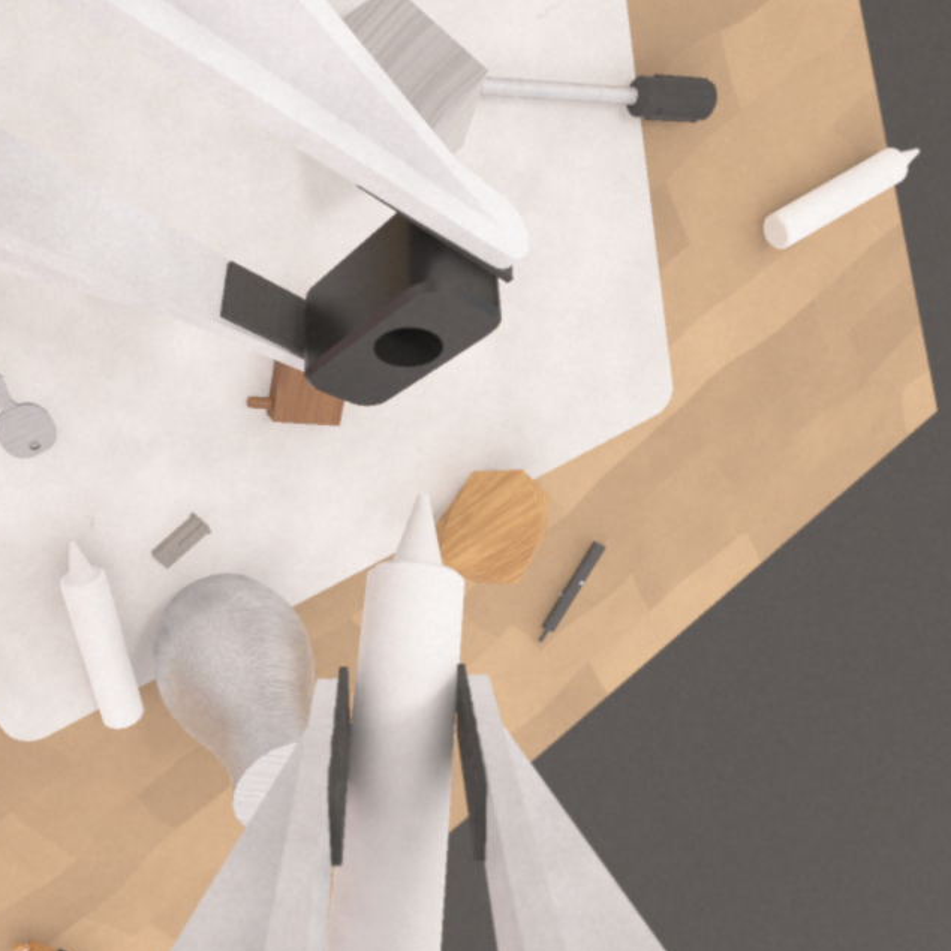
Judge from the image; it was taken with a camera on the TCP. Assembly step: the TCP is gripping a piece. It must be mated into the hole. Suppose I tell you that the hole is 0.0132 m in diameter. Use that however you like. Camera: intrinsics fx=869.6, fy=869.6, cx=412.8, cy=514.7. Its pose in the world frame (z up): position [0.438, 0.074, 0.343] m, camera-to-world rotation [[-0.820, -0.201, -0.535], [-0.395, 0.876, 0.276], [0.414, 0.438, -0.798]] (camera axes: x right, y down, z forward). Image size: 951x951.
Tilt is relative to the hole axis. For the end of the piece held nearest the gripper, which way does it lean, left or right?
left

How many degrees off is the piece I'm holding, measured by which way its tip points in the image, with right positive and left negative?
7°

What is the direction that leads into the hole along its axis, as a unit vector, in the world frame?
[0.00, -0.68, -0.73]

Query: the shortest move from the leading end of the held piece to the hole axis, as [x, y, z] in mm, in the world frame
[10.3, -8.2, 7.7]

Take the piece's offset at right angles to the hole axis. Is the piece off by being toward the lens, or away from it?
Away from the lens, 15.2 mm.

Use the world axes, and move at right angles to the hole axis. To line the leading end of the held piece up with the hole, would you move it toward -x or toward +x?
+x
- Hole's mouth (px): (408, 348)
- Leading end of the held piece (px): (423, 495)
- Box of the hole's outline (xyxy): [373, 327, 443, 367]
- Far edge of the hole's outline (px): (409, 367)
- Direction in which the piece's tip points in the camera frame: [0.08, -0.92, 0.39]
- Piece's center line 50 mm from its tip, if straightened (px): (433, 762)
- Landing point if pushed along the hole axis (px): (418, 389)
